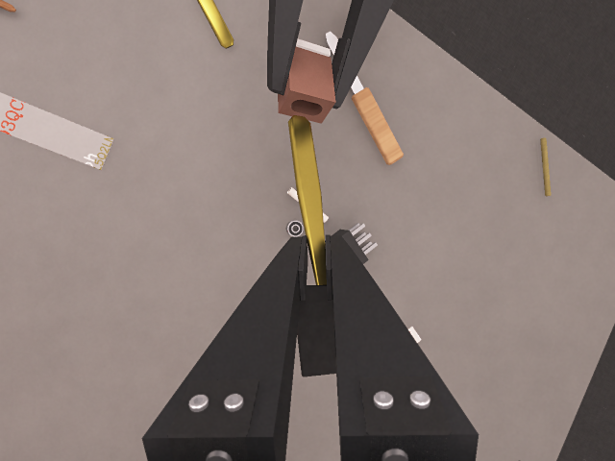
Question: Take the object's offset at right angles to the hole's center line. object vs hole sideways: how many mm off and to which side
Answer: 5.0 mm, left
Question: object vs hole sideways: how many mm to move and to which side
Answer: 5.0 mm, right
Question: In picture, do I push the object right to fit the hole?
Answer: Yes
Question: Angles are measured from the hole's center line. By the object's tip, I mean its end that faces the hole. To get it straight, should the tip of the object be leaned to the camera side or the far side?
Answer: Lean it 2° to the far side.
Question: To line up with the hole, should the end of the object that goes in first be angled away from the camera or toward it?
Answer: away
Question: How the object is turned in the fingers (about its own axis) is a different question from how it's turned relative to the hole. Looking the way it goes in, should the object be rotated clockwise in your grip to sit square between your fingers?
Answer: No
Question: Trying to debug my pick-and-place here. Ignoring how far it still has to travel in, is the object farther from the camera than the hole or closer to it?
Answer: Closer
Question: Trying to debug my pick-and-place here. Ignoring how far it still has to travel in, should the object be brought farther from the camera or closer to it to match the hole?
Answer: Farther
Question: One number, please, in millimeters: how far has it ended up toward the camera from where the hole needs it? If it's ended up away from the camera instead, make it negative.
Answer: +2.5 mm
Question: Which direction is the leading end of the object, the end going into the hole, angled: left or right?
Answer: left
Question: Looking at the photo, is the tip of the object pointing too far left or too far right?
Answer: It's pointing too far left.
